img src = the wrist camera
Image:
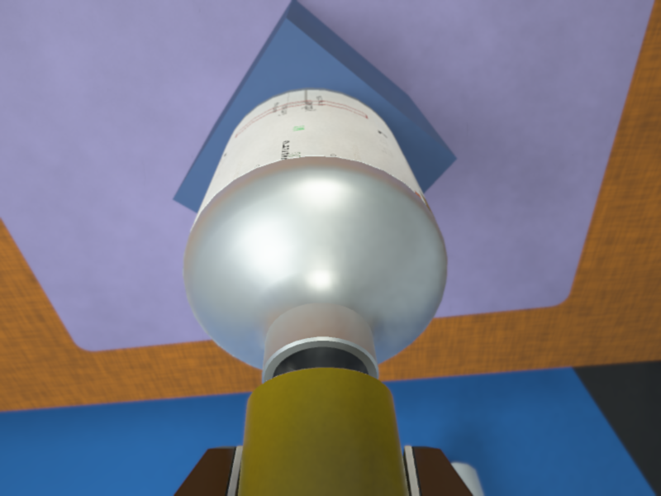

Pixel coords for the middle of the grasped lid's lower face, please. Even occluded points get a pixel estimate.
(320, 405)
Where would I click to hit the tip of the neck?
(320, 380)
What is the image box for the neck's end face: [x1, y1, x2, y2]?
[264, 340, 376, 415]
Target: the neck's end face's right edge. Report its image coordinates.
(376, 378)
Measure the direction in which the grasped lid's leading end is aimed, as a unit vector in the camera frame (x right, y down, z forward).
[-0.05, -0.69, 0.73]
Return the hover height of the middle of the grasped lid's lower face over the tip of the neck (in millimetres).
6
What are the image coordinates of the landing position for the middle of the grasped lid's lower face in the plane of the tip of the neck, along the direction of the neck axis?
(319, 381)
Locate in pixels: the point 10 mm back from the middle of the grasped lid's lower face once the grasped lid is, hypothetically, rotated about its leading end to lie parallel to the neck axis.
(322, 450)
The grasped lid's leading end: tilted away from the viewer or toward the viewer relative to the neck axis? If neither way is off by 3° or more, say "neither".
Toward
